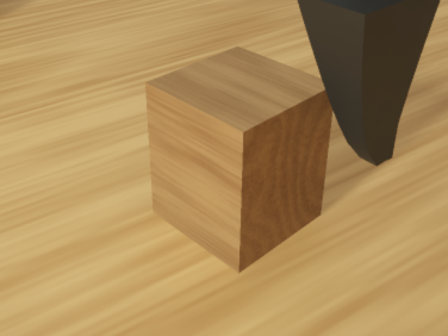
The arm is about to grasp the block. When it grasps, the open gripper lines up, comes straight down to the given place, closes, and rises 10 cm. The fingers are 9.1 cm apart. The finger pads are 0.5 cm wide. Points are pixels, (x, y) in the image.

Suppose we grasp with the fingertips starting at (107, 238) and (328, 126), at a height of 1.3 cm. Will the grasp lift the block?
Yes
